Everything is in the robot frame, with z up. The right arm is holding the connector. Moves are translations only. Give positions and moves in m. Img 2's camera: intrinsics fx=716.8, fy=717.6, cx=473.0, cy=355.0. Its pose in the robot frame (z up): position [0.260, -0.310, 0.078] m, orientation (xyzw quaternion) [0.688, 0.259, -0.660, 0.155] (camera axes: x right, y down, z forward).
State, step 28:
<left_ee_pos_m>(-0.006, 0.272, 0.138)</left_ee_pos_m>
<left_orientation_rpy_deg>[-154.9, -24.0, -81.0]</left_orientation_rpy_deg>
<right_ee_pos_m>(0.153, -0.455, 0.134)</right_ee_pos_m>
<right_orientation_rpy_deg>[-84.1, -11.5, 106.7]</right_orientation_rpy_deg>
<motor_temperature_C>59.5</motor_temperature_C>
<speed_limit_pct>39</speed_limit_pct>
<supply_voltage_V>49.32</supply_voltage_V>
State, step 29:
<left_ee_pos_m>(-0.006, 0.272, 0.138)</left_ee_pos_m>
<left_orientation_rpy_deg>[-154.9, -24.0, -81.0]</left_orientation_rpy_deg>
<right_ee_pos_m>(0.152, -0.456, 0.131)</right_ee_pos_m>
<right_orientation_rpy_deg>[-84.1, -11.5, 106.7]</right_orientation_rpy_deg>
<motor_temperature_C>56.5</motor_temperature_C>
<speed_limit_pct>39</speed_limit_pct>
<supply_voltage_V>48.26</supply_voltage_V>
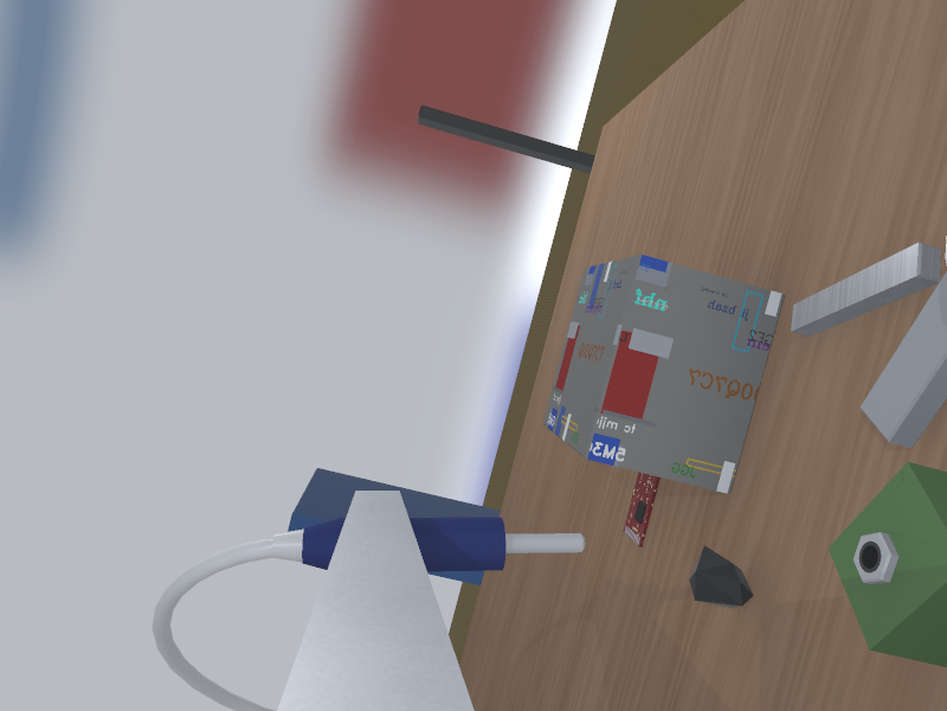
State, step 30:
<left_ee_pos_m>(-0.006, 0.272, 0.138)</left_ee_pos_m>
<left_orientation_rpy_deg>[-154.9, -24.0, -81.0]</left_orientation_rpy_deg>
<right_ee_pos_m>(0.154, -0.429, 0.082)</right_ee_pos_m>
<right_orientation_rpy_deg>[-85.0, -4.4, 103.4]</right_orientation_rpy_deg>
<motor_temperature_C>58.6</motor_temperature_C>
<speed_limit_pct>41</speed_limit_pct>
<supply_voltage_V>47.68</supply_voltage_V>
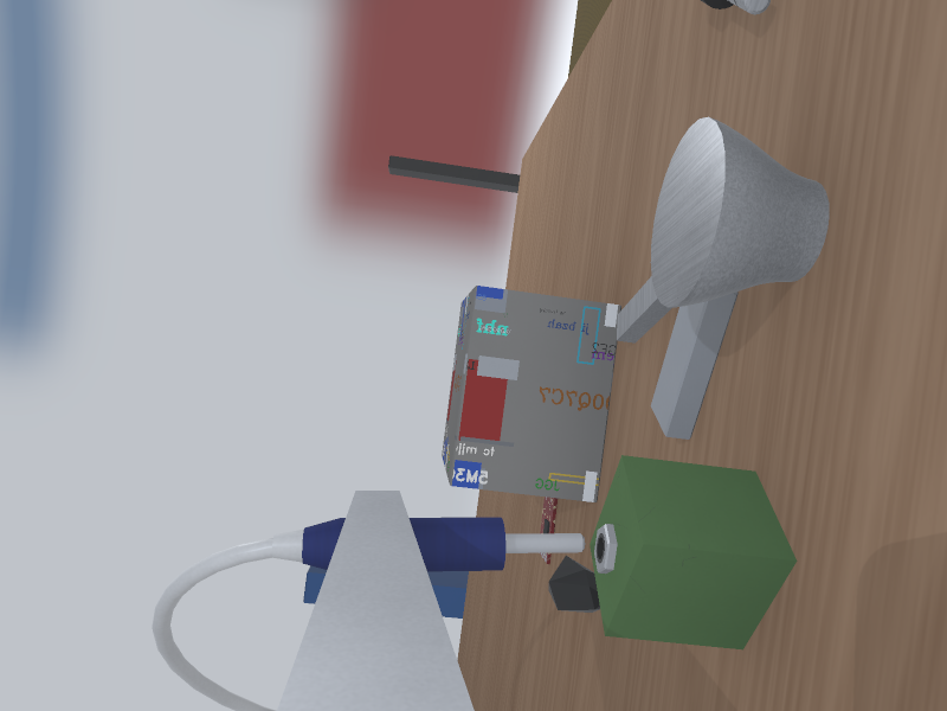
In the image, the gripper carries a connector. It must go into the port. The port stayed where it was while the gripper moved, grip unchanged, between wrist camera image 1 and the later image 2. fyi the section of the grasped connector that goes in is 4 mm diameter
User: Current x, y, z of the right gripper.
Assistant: (0.154, -0.429, 0.082)

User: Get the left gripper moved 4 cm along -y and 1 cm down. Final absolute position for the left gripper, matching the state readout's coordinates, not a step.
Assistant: (-0.006, 0.232, 0.128)
